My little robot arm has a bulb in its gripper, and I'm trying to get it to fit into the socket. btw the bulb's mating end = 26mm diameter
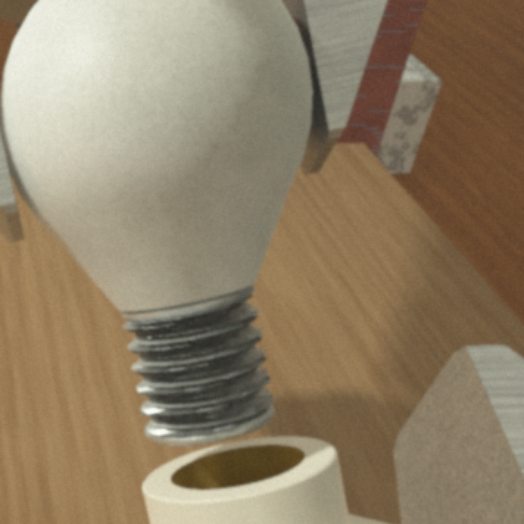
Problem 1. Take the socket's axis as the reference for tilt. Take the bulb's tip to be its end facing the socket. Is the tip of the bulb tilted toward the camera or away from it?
away

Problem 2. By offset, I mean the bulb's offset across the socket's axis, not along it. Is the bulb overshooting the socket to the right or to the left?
left
